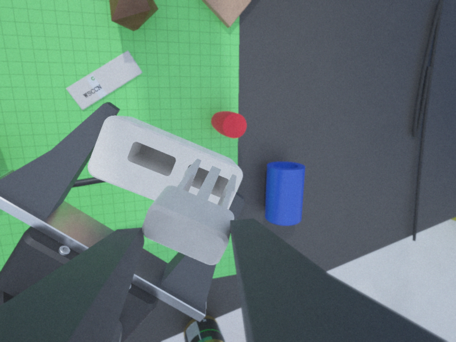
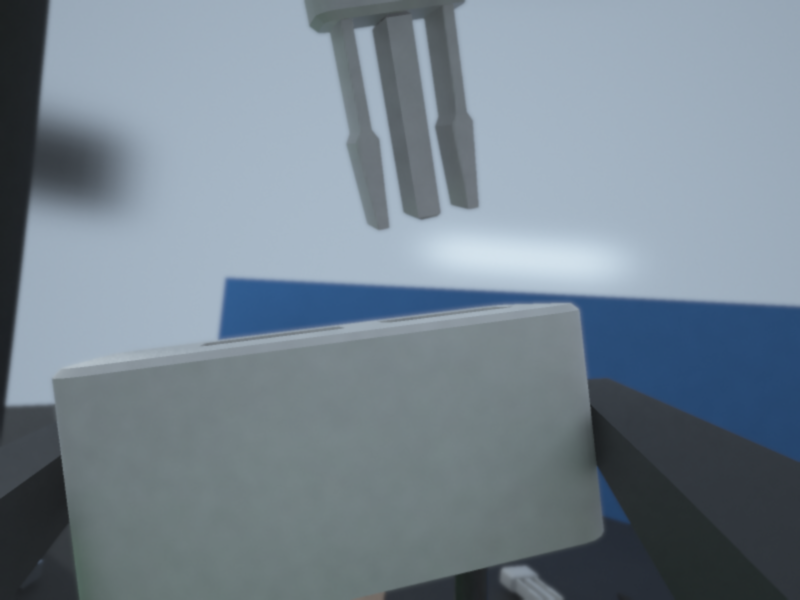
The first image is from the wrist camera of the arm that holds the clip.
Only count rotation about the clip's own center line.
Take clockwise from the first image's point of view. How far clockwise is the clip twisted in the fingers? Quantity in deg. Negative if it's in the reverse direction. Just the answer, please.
26
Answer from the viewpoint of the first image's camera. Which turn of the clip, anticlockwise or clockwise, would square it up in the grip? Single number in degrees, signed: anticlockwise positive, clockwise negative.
26
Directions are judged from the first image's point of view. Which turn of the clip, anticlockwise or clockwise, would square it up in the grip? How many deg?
26° anticlockwise
